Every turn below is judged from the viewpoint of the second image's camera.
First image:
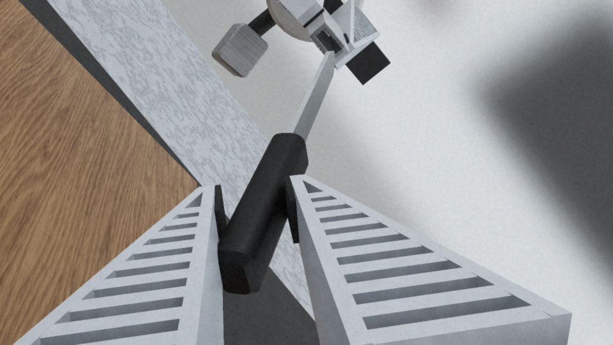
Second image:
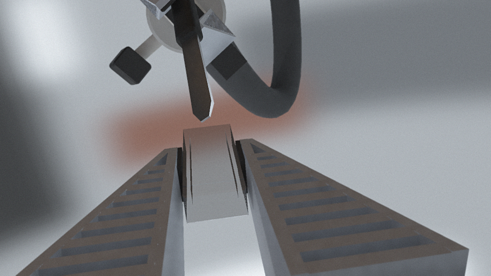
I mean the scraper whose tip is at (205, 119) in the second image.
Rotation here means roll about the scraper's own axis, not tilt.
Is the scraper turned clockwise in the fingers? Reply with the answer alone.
yes

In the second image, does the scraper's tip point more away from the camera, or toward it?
toward
